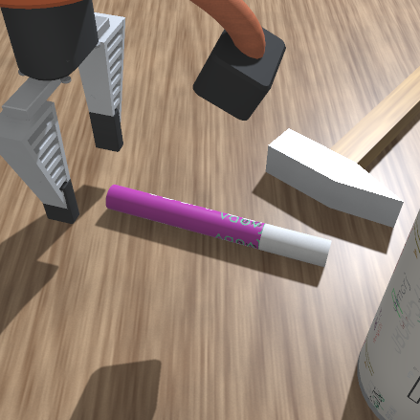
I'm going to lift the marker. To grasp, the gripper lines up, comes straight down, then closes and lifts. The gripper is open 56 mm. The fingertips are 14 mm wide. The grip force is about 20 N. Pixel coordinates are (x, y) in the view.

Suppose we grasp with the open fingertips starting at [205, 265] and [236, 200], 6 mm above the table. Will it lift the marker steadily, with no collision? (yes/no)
yes
